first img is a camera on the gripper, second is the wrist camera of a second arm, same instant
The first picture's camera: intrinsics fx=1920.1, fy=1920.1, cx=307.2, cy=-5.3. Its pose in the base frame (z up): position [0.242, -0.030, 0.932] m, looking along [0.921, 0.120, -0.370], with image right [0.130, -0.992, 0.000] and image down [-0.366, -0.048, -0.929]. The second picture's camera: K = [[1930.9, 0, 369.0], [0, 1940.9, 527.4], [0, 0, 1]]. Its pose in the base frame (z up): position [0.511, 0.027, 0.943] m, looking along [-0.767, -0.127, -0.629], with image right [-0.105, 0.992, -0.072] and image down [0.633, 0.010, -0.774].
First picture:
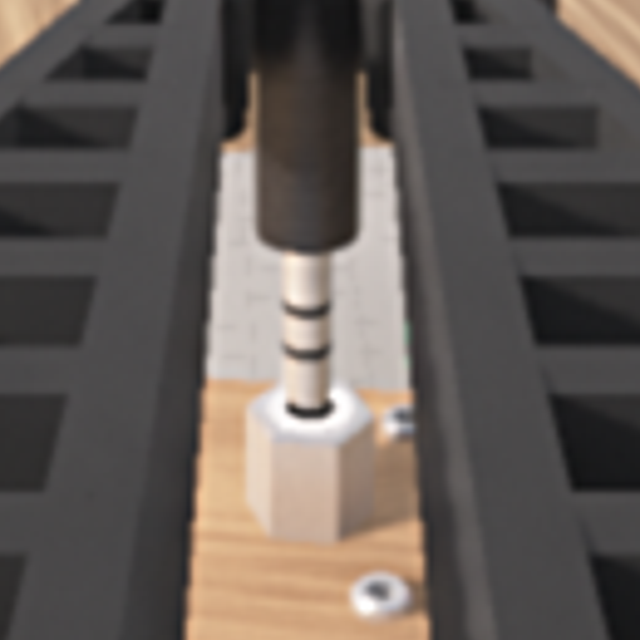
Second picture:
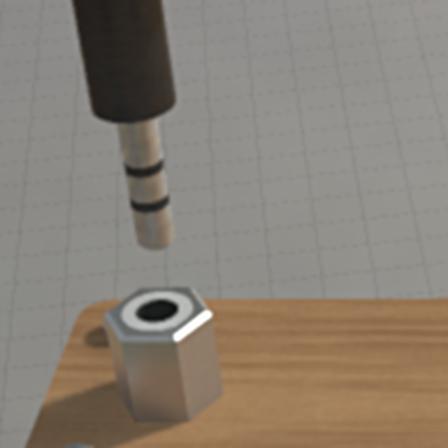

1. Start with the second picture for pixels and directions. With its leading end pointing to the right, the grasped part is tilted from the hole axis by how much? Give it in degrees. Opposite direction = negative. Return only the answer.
0
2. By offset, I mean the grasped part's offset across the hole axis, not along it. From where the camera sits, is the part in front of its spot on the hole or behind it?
behind
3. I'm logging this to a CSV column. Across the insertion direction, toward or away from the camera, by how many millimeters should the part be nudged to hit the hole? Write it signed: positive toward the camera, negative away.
4.9
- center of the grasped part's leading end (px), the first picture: [307, 398]
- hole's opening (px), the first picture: [310, 407]
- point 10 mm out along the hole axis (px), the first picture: [310, 293]
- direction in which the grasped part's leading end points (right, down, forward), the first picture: [0.00, 0.93, 0.37]
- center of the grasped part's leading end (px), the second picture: [156, 243]
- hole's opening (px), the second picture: [157, 311]
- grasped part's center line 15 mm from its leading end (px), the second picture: [132, 92]
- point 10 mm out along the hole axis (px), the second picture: [141, 214]
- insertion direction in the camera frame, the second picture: [0.07, 0.77, 0.63]
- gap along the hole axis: 4.1 mm
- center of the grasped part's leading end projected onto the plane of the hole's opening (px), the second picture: [162, 281]
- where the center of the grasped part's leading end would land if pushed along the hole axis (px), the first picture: [307, 445]
